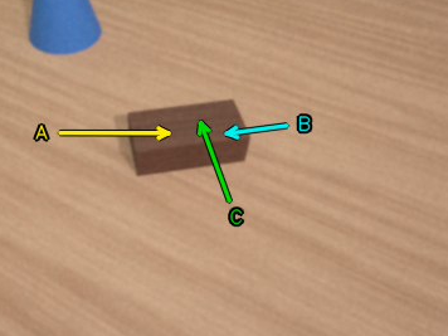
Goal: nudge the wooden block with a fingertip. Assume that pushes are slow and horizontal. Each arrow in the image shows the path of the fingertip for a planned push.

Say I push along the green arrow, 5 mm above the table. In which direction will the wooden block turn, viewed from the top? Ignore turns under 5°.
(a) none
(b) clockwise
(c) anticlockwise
c
